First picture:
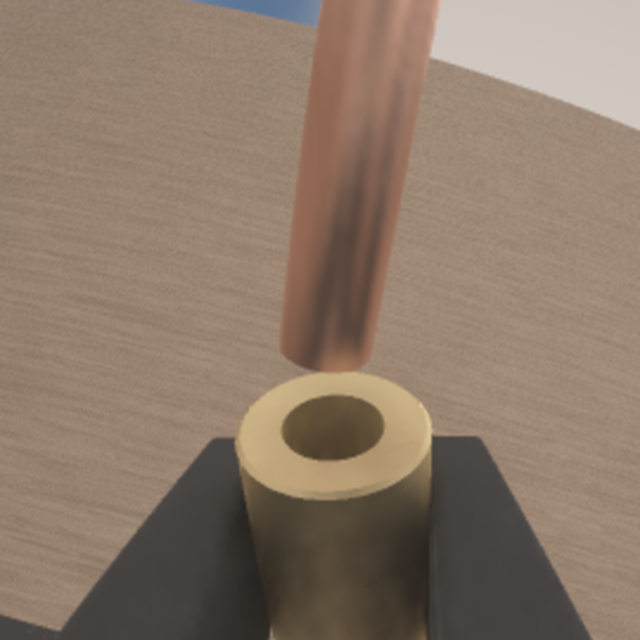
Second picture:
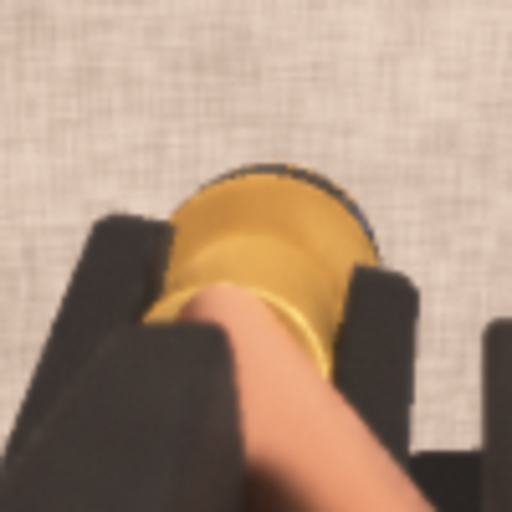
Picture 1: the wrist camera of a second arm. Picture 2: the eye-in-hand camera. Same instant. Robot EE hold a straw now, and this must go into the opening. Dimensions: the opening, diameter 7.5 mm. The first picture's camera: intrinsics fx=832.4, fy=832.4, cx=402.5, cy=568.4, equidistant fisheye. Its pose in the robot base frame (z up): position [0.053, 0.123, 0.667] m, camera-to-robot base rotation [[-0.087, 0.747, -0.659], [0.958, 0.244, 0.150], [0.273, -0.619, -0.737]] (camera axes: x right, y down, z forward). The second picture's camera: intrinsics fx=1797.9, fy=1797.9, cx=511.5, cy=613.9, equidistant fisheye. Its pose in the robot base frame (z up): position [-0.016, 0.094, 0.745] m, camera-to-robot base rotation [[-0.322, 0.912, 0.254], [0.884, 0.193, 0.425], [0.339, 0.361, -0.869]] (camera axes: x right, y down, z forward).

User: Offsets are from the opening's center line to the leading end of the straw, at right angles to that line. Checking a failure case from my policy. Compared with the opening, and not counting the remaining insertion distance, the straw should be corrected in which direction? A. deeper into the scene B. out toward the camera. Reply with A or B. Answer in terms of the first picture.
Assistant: B
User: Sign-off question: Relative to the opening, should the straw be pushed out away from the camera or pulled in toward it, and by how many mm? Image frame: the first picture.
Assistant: In toward the camera, 4 mm
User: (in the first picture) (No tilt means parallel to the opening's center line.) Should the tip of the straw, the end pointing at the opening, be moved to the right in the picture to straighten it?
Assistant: Yes
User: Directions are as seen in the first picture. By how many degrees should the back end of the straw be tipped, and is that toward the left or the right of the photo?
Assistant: 10°, toward the left.
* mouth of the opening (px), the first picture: (332, 426)
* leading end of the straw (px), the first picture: (325, 346)
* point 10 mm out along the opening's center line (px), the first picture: (324, 308)
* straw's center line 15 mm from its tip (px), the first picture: (354, 154)
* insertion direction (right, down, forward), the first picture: [0.00, 0.65, 0.76]
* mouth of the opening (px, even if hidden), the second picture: (223, 388)
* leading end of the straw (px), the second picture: (223, 337)
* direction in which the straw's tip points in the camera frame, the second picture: [-0.25, -0.31, 0.92]
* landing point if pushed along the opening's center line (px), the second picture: (228, 327)
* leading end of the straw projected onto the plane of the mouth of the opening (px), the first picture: (328, 391)
